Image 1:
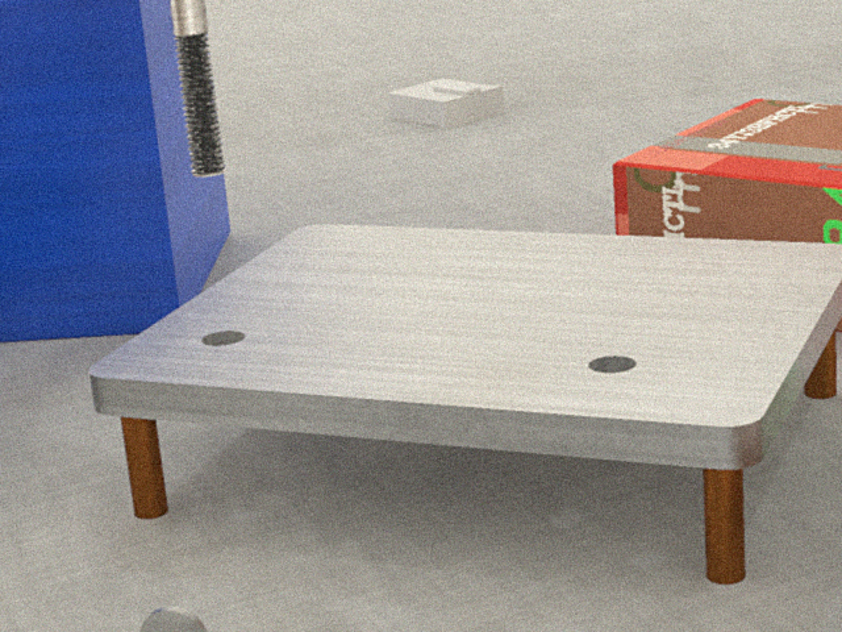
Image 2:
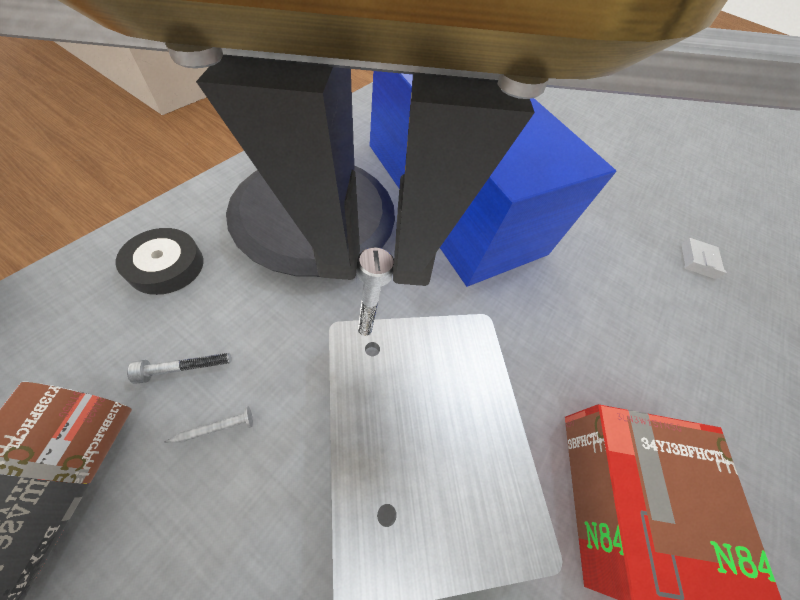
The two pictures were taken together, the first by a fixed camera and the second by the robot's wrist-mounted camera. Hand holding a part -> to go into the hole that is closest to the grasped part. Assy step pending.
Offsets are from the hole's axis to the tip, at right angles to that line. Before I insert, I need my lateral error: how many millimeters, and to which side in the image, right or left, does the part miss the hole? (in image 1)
0.8 mm, right
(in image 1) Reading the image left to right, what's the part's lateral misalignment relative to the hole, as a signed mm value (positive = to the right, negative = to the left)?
+0.8 mm
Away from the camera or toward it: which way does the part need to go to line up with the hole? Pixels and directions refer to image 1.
away
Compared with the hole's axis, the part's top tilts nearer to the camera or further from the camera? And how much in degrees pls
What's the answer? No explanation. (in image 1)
Further, 3 deg
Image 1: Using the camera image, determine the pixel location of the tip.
(209, 173)
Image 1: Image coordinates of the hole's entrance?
(223, 338)
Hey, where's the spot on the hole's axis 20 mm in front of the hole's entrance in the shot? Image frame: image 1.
(206, 206)
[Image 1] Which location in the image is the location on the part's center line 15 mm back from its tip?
(195, 65)
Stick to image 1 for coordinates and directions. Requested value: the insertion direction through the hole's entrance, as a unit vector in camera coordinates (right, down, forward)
[0.08, 0.94, 0.32]
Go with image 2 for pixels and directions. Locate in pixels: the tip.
(364, 330)
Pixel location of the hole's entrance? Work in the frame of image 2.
(372, 349)
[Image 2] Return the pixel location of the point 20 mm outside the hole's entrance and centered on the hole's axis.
(375, 328)
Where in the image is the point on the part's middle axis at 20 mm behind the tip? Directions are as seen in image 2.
(370, 298)
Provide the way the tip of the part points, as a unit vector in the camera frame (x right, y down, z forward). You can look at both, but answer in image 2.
[-0.17, 0.54, 0.83]
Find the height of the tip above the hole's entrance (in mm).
26.0 mm
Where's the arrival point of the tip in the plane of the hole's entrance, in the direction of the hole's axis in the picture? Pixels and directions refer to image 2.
(362, 357)
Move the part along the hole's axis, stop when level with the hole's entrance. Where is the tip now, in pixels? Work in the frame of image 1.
(230, 350)
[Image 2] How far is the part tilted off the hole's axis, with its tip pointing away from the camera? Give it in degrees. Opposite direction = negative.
-2
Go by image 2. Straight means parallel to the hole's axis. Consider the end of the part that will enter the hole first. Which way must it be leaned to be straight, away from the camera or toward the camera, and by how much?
Away from the camera, 2°
